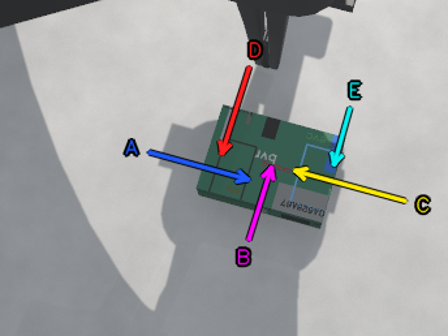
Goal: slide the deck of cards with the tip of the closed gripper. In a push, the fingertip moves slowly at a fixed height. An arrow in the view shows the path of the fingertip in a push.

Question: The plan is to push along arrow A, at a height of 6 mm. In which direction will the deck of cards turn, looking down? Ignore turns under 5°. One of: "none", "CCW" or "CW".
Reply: CCW

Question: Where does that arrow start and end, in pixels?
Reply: From (149, 152) to (248, 179)
